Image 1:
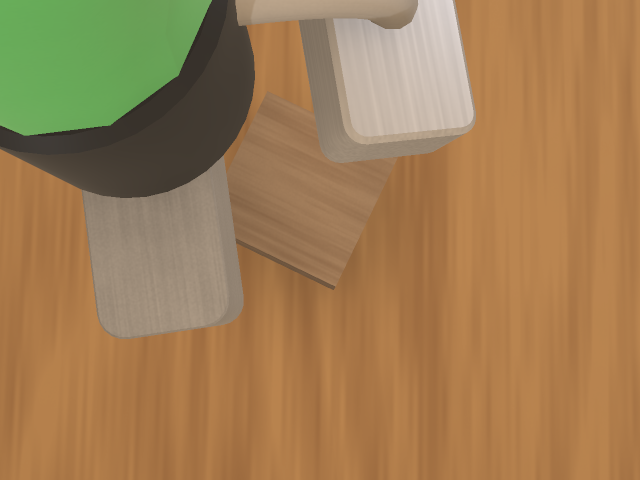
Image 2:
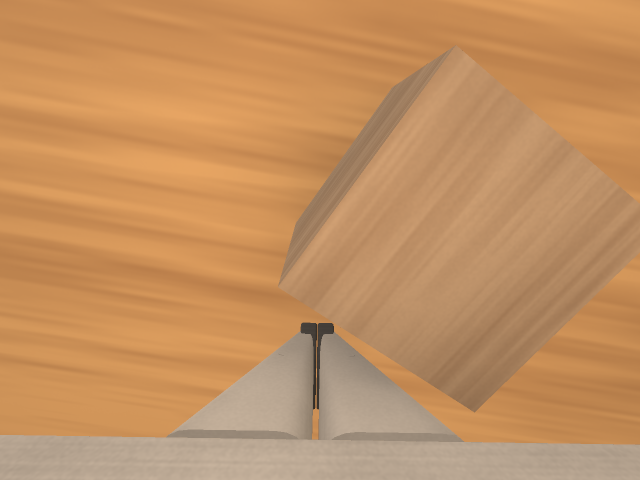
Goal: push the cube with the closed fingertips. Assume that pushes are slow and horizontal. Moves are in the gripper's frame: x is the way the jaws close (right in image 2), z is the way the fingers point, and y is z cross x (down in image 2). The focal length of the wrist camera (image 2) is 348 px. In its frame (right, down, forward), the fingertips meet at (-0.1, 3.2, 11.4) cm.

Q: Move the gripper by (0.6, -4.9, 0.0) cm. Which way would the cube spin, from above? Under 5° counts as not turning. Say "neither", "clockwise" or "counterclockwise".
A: clockwise

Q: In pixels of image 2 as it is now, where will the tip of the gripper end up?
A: (341, 190)

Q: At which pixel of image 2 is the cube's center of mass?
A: (426, 224)

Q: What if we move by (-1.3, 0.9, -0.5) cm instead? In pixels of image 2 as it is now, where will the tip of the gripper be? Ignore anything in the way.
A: (275, 370)

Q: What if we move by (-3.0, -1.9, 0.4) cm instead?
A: (224, 279)

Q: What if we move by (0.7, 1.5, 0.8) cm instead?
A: (336, 362)

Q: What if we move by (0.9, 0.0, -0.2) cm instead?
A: (344, 341)

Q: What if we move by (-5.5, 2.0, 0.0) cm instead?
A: (155, 387)
